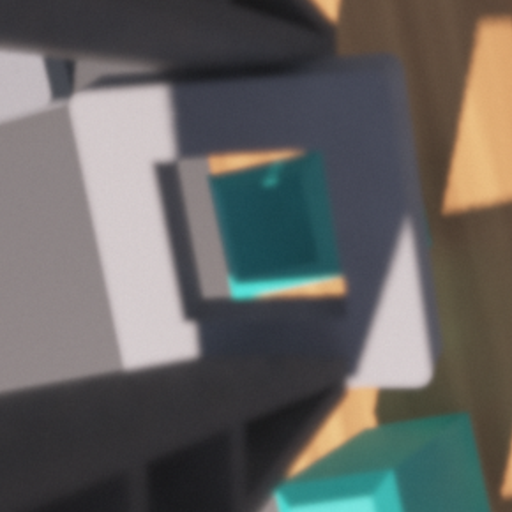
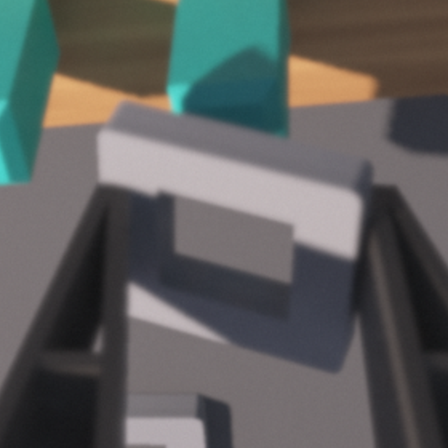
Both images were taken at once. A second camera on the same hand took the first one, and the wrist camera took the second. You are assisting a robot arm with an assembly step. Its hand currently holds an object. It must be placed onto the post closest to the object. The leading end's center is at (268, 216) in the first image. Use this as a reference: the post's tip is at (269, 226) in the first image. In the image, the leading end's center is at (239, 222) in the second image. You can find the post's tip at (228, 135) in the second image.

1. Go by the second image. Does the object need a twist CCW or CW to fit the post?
It needs a 9° twist CCW.

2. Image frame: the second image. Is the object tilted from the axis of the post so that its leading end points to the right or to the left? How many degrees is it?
17° right

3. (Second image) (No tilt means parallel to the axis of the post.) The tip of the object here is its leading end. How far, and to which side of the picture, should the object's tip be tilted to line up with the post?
17° to the left

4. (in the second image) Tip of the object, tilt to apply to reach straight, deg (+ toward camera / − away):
-4°

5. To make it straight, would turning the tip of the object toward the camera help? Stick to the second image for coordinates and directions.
No

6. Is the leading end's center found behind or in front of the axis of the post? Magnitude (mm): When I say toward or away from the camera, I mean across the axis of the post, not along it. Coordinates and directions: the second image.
4.3 mm behind

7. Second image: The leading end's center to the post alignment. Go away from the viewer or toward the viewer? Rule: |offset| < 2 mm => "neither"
toward
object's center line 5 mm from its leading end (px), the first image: (252, 237)
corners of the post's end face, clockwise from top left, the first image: (220, 191), (300, 173), (319, 262), (238, 278)
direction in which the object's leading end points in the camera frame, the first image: [0.27, -0.35, 0.90]
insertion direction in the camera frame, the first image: [0.36, -0.07, 0.93]
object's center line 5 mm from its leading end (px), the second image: (225, 252)
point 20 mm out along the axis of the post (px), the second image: (221, 252)
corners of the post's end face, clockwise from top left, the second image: (186, 109), (261, 103), (270, 161), (197, 167)
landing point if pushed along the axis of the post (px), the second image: (242, 164)
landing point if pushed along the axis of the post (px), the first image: (308, 206)

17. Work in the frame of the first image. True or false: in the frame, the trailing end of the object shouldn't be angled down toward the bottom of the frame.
True

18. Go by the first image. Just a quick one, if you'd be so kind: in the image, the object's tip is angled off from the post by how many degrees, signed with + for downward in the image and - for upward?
-17°

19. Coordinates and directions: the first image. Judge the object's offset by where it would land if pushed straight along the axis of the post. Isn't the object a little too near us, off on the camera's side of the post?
Yes

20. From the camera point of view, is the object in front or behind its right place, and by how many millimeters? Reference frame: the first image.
In front, 4.5 mm
